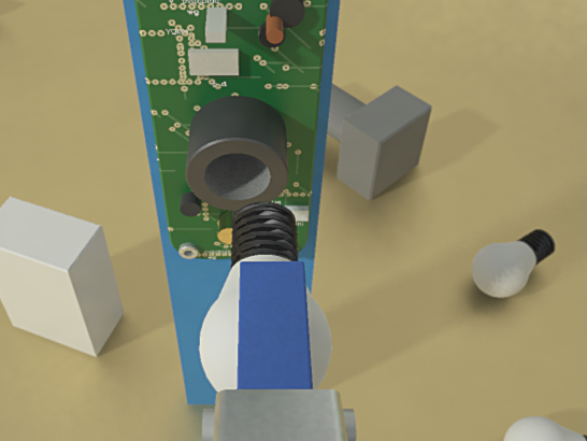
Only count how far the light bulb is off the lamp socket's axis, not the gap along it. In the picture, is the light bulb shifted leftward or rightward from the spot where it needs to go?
It's shifted rightward.

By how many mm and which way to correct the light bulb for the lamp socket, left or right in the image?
6.1 mm left

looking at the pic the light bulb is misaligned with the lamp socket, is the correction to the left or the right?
to the left

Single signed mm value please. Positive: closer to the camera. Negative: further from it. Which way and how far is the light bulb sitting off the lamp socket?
2.4

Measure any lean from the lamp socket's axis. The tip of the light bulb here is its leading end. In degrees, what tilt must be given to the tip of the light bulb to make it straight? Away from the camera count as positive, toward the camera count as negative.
+2.5°

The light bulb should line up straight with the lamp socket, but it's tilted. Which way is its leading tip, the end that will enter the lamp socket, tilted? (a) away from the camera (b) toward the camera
b
